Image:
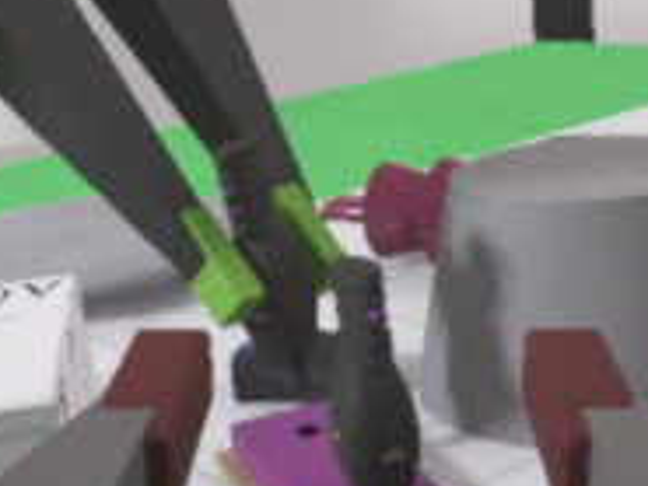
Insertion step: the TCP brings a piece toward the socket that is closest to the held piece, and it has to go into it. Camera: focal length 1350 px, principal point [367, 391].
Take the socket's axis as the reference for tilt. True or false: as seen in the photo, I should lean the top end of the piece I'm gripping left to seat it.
False
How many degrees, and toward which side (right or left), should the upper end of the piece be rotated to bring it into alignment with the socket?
8.2° to the right
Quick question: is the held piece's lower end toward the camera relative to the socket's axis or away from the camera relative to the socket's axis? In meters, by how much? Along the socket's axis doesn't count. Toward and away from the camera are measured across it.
Away, 0.001 m
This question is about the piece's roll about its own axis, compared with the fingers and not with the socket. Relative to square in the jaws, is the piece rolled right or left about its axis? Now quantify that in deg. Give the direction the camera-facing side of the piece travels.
Can't tell exactly from this view: somewhere between 14.0 degrees left and 40.0 degrees right. I'd look again from closer, or from another side.
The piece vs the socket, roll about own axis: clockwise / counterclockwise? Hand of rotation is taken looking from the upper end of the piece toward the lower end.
Clockwise
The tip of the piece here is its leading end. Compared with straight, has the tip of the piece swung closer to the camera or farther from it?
closer
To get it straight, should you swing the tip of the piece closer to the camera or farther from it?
farther
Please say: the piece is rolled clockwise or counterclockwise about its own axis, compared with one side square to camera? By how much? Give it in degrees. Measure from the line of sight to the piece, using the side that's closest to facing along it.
Unclear from this view: probably between 46.0 degrees clockwise and 9.0 degrees counterclockwise. A closer look or another angle would help.
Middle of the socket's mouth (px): [308, 430]
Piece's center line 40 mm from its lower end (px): [241, 174]
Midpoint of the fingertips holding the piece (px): [289, 296]
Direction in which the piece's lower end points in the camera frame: [0.25, 0.92, 0.31]
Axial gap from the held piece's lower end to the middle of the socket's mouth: 0.009 m
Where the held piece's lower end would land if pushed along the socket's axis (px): [307, 429]
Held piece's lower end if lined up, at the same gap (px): [302, 387]
